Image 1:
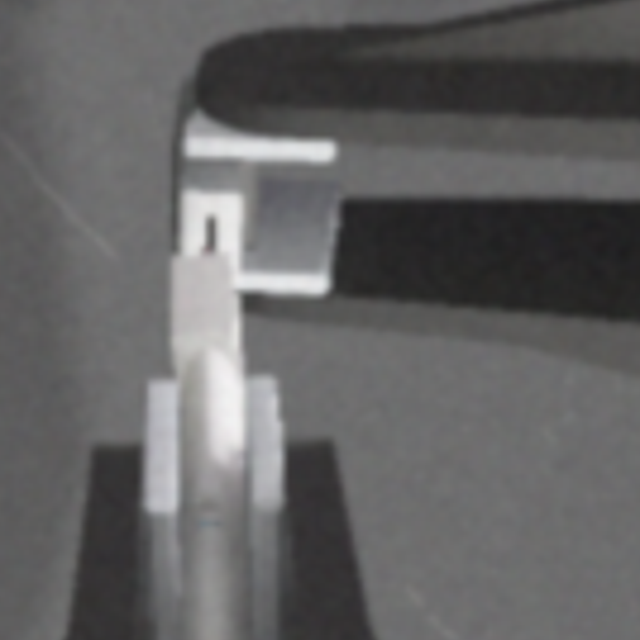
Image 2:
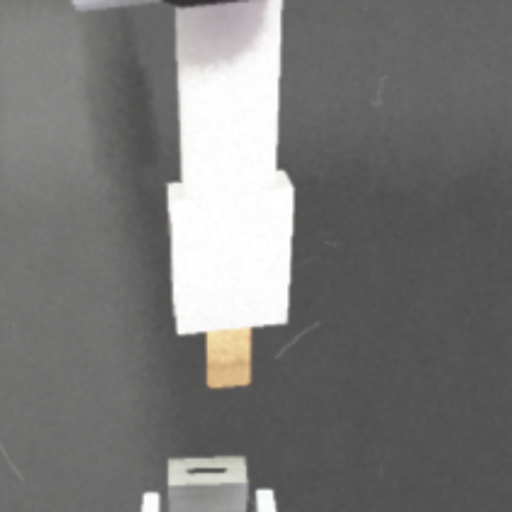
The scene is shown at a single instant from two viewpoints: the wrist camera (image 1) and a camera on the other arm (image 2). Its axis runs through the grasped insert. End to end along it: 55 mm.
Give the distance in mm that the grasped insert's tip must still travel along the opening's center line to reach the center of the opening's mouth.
11.5 mm
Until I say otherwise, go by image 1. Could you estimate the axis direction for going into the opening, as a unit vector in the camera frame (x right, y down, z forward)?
[0.15, -0.55, 0.82]
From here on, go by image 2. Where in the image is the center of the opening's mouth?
(206, 470)
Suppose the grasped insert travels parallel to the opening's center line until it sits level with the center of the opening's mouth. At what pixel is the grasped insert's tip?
(229, 469)
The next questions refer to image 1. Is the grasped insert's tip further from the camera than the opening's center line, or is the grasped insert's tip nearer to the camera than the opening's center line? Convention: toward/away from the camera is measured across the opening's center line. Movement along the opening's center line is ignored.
Nearer
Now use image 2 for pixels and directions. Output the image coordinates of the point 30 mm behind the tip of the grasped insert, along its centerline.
(228, 77)
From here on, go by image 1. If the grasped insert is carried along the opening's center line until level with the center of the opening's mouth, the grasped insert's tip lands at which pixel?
(211, 212)
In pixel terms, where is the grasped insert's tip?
(206, 268)
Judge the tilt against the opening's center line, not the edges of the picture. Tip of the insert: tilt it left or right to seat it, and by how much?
Right by 3°
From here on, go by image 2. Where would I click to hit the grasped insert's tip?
(229, 384)
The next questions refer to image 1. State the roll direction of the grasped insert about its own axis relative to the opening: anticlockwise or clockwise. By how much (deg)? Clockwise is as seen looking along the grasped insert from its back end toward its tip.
Anticlockwise, 6°
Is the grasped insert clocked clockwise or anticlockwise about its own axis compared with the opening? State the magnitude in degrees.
Anticlockwise, 6°
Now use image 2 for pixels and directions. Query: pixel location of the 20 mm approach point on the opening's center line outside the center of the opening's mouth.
(202, 312)
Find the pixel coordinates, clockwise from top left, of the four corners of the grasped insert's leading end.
(207, 384), (249, 380), (250, 384), (208, 388)
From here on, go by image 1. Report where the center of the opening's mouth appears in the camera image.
(211, 237)
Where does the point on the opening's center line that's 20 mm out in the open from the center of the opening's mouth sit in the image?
(201, 342)
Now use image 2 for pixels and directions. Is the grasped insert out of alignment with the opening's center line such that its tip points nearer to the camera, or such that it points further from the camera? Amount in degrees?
Further, 3°
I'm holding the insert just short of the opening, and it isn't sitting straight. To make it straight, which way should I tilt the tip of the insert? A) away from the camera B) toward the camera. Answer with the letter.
B
